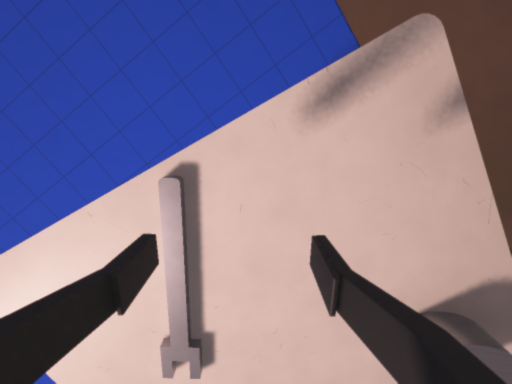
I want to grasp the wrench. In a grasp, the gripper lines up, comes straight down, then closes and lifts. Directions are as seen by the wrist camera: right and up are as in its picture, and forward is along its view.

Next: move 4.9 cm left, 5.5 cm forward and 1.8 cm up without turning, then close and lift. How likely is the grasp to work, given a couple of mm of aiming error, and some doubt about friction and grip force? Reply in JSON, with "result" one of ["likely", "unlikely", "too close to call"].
{"result": "likely"}
